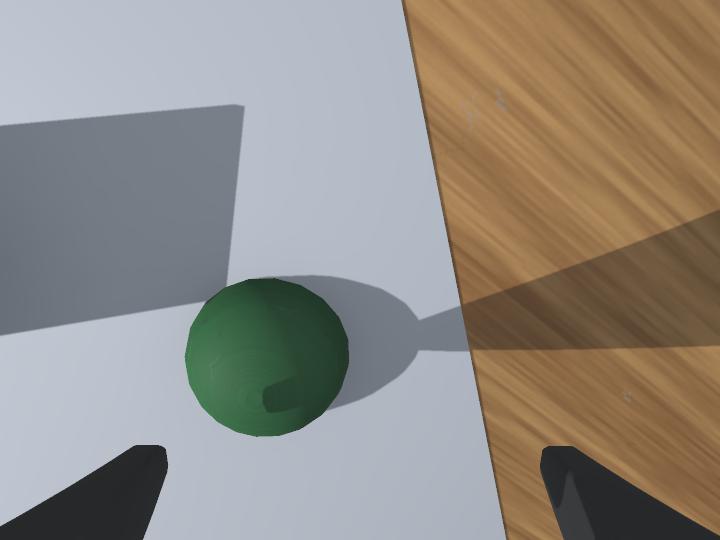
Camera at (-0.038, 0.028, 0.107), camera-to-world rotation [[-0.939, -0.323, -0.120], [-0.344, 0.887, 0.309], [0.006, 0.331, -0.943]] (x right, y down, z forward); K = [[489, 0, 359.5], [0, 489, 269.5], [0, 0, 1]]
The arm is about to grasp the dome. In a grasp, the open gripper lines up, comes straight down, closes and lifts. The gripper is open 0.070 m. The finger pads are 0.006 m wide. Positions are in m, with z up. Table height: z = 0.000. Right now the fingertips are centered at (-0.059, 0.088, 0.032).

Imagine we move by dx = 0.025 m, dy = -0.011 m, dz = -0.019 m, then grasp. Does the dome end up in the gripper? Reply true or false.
false

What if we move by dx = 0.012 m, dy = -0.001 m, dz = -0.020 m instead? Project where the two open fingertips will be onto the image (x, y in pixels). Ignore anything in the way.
(145, 377) and (461, 378)

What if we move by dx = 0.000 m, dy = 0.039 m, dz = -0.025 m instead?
(169, 504) and (438, 504)
